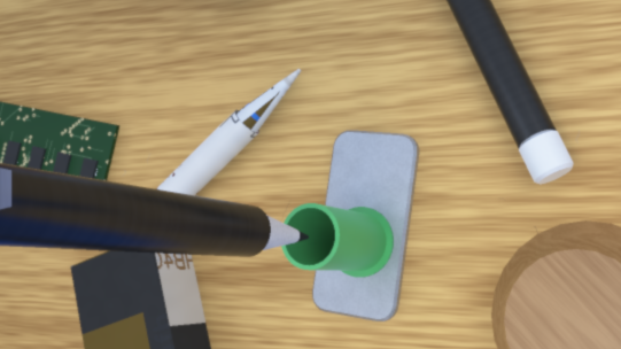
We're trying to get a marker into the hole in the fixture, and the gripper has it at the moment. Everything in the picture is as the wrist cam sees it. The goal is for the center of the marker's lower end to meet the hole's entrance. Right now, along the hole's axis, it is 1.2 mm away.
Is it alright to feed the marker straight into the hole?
Yes. It's lined up and straight, so push it straight in.
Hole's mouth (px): [309, 236]
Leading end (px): [306, 237]
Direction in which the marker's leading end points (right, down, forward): [0.36, 0.12, 0.93]
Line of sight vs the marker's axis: 30°
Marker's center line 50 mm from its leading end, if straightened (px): [184, 224]
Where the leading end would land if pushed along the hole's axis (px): [308, 237]
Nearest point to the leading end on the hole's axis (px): [307, 236]
